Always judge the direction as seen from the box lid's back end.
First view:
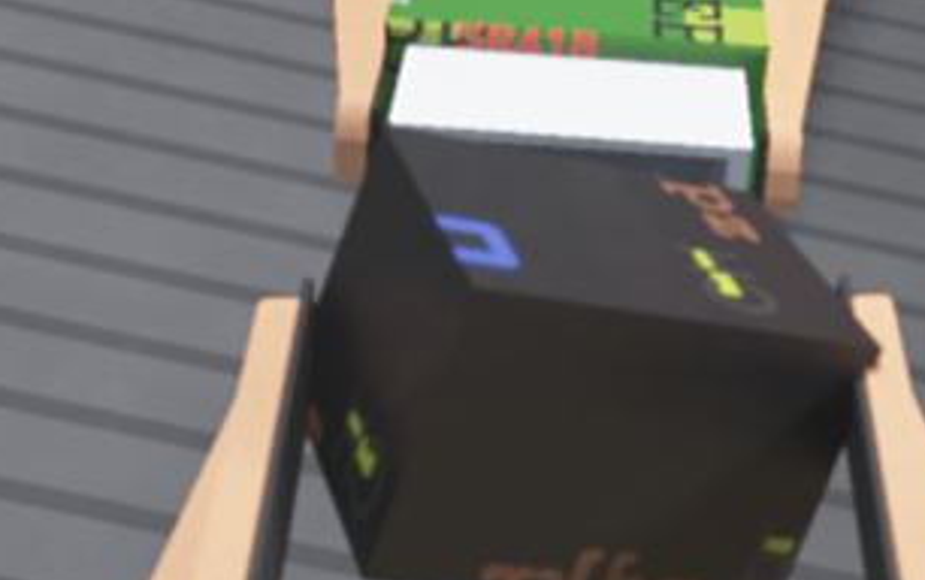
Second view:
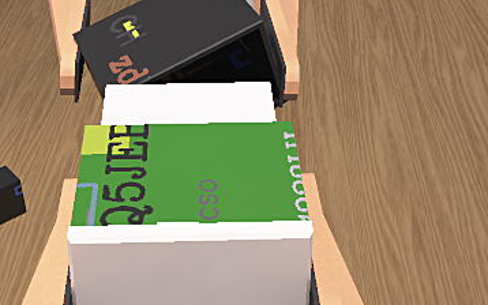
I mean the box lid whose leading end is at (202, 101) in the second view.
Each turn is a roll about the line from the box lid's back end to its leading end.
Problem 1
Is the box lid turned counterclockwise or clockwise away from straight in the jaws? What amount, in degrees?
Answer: clockwise, 21°
